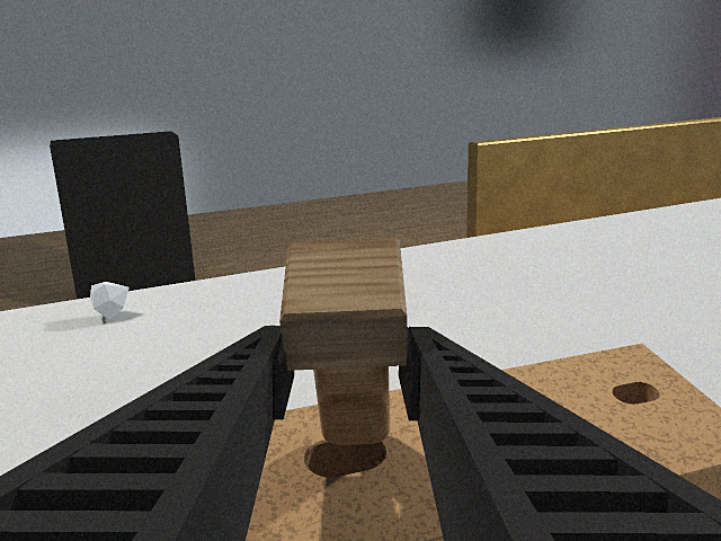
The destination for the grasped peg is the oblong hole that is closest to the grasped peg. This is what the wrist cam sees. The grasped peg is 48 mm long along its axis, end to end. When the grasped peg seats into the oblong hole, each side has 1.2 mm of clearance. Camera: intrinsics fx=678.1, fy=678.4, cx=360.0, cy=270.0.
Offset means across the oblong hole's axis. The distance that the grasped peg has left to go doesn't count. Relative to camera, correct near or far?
Near

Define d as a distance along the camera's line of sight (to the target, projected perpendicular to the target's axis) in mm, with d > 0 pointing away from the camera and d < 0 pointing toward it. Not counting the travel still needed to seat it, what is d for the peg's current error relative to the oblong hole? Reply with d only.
4.1

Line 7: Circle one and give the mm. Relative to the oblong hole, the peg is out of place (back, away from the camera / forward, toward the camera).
Back, away from the camera, 4.1 mm

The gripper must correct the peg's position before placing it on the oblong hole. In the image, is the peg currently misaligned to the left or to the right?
To the right

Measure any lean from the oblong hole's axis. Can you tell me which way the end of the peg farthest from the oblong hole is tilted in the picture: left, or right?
Left

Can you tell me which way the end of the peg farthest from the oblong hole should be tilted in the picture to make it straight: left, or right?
Right

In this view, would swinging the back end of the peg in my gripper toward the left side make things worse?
Yes

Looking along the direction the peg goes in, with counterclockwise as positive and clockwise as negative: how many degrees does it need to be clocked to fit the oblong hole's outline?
17.1°

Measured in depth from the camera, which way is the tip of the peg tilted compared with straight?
Away from the camera

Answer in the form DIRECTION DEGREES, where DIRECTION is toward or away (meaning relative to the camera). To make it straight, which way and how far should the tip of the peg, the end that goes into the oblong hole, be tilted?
toward 12.2
